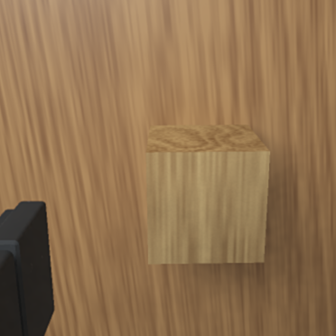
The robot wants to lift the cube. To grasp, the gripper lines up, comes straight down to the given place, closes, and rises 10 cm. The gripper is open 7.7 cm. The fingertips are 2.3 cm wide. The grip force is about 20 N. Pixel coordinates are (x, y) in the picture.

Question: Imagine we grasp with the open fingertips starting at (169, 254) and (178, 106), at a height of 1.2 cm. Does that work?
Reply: Yes.
